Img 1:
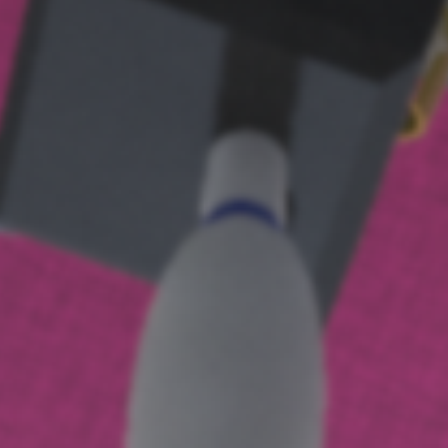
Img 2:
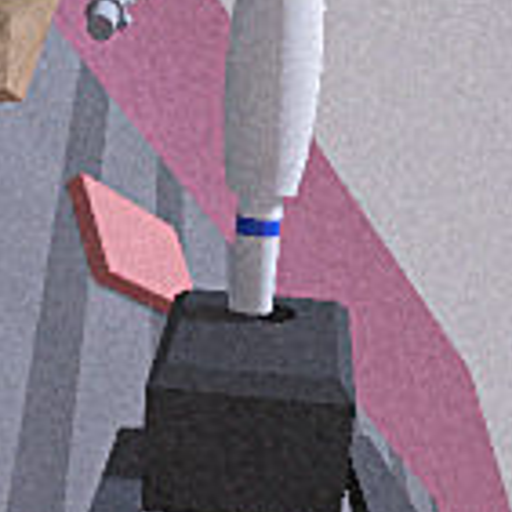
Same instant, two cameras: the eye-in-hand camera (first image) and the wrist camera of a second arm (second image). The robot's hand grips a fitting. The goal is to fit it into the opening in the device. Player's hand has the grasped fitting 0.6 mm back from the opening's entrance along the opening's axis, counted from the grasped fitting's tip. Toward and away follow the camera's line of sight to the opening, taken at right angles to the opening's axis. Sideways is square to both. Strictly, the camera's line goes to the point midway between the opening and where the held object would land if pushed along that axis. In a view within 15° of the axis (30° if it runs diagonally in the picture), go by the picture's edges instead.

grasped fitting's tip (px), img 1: [247, 166]
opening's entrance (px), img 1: [251, 204]
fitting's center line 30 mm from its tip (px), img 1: [229, 389]
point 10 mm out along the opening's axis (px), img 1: [221, 263]
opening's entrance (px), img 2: [272, 312]
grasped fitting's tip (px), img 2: [249, 309]
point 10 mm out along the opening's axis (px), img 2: [279, 244]
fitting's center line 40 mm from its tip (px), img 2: [279, 4]
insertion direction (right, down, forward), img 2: [-0.03, 0.90, 0.44]
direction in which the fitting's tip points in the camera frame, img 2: [-0.07, 0.96, 0.27]
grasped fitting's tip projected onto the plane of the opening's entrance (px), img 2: [249, 313]
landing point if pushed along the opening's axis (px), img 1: [249, 162]
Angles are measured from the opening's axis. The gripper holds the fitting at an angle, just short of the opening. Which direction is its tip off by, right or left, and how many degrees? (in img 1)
Left, 11 degrees
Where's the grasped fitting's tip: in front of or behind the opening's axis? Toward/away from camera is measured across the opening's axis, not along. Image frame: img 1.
in front
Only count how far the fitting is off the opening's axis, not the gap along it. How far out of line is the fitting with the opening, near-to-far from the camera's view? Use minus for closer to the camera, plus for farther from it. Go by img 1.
-3.0 mm
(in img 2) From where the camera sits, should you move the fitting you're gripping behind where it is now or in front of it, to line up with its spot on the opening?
Behind
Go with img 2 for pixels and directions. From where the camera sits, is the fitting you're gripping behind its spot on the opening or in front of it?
In front
